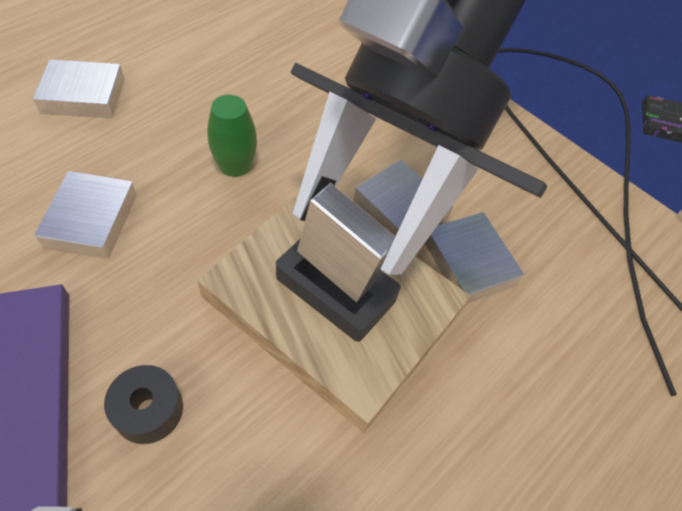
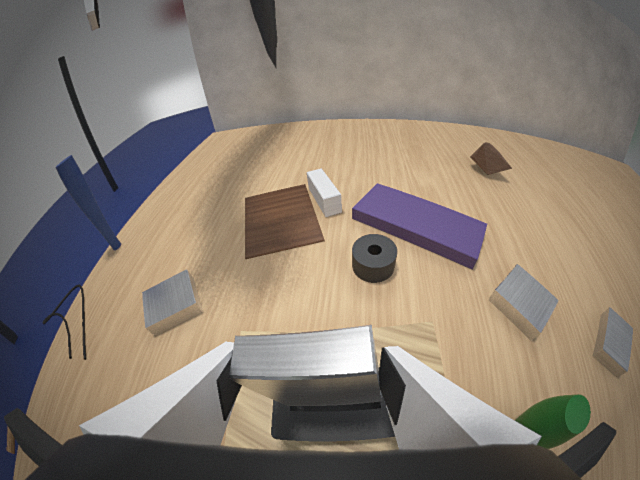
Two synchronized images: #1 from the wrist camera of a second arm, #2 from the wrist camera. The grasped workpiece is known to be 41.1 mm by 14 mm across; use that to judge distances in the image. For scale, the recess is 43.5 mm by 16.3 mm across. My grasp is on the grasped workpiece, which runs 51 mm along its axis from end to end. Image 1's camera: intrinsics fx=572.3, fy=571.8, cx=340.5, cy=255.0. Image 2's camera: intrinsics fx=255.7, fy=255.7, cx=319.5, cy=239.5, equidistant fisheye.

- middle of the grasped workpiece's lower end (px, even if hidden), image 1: [334, 268]
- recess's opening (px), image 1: [333, 281]
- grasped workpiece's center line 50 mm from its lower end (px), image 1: [354, 220]
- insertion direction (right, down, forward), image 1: [-0.08, 0.53, 0.84]
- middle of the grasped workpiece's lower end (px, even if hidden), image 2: [333, 390]
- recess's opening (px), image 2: [334, 395]
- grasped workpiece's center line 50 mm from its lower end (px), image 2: [297, 356]
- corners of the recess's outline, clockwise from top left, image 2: [291, 380], [378, 377], [381, 408], [289, 411]
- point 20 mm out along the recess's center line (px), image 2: [332, 387]
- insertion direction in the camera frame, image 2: [0.10, 0.71, 0.70]
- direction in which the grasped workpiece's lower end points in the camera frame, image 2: [0.24, 0.69, 0.68]
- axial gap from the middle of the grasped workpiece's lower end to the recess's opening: 13.3 mm
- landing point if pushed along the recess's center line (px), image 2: [334, 395]
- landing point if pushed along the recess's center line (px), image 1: [333, 281]
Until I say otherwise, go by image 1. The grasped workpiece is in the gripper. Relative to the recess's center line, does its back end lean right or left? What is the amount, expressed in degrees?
right, 7°
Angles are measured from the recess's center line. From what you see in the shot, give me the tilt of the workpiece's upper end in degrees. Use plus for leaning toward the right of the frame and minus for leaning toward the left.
7°
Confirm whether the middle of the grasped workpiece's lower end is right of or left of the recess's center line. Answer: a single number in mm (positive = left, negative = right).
0.0
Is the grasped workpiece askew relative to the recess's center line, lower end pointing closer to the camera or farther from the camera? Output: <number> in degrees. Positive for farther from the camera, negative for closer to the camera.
+4
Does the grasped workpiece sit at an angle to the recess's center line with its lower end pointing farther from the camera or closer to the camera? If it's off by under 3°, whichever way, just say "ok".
farther
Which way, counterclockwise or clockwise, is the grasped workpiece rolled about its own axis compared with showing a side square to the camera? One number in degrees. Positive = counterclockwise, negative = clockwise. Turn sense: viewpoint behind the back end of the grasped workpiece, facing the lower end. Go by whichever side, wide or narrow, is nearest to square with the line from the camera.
-20
